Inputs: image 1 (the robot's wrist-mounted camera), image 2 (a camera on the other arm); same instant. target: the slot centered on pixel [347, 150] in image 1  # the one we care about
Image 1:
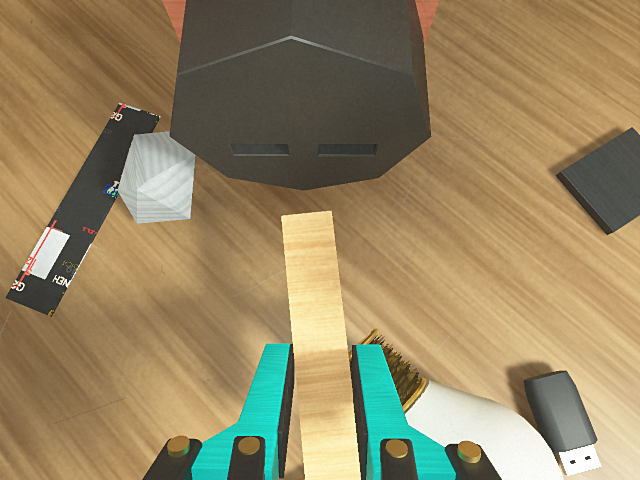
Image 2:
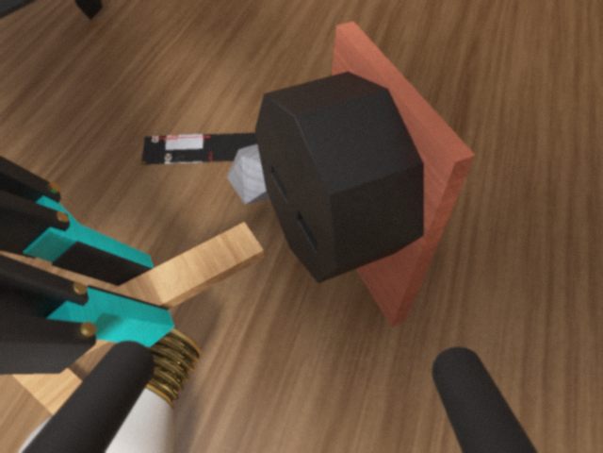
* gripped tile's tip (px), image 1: (306,215)
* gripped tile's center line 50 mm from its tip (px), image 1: (322,366)
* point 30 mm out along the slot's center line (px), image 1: (348,239)
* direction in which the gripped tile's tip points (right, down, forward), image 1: [-0.10, -0.98, 0.20]
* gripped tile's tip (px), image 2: (254,239)
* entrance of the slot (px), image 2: (306,230)
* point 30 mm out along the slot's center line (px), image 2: (236,255)
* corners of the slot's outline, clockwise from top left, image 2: (297,209), (316,242), (315,252), (296,219)
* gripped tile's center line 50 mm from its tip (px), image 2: (145,297)
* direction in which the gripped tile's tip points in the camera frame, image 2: [0.85, -0.45, 0.27]
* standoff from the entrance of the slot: 17 mm
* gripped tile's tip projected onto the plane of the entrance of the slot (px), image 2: (292,226)
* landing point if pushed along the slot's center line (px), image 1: (307,168)
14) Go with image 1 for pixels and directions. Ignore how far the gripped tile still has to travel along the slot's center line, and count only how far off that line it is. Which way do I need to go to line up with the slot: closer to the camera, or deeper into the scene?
Closer to the camera.
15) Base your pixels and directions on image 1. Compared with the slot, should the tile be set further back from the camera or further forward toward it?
Further forward
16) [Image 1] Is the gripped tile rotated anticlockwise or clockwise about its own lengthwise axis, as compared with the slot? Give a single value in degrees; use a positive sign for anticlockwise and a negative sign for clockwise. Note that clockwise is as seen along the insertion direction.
1
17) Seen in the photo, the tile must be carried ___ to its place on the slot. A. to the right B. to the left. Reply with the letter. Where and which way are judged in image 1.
A
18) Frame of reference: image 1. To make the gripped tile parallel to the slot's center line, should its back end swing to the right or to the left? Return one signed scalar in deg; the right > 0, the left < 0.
-6
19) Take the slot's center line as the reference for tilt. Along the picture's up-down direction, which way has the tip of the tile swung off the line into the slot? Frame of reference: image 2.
Upward
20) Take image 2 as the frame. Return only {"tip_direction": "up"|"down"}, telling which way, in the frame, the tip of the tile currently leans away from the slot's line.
{"tip_direction": "up"}
